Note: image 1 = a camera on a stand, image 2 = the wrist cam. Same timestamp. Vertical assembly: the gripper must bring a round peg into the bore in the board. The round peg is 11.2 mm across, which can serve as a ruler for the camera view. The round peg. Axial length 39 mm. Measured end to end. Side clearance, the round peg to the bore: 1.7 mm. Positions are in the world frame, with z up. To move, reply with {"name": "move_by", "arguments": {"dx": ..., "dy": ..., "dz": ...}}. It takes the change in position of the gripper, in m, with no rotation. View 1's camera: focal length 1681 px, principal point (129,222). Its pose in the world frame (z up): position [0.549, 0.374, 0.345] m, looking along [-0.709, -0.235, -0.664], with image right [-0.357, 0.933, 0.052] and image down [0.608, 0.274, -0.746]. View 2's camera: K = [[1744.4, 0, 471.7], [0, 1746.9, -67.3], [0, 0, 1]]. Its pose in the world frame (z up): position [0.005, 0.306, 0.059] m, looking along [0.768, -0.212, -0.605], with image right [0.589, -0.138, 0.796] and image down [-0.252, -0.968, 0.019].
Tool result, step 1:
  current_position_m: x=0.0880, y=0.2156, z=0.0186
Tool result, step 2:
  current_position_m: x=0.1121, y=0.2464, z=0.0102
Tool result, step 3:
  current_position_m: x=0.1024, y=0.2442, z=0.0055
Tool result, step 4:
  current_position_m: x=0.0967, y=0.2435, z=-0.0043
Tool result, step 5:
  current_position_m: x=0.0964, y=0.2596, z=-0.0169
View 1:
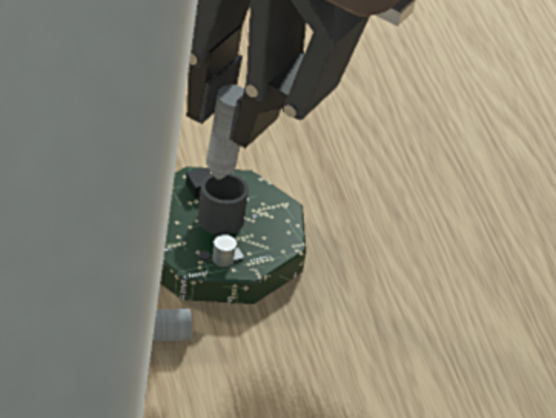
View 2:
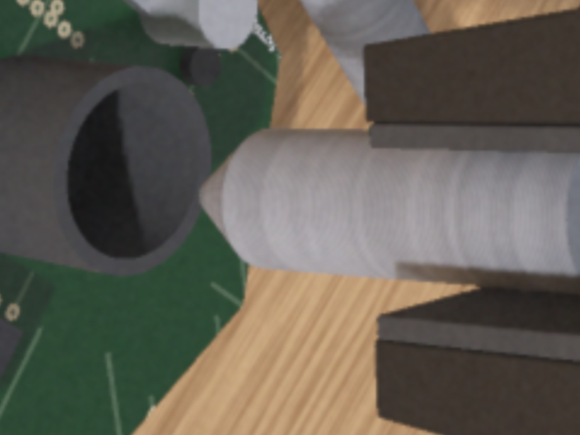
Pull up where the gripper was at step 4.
x=0.0967, y=0.2435, z=-0.0043
